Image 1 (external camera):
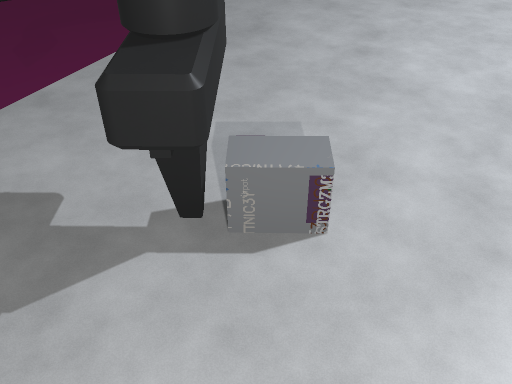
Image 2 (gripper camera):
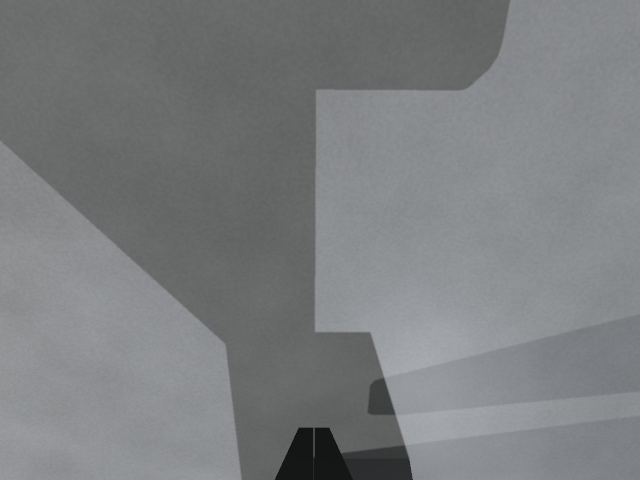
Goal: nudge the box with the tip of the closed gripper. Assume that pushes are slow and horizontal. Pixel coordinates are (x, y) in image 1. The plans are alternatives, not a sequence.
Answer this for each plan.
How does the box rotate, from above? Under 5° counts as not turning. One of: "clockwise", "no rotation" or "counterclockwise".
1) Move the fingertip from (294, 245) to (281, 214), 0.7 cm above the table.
no rotation
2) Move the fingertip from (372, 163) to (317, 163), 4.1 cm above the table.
no rotation
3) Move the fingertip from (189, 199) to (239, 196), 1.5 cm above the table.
no rotation
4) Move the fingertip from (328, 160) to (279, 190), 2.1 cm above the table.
clockwise
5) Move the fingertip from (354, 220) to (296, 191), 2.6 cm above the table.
counterclockwise
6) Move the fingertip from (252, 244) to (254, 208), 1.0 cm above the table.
clockwise
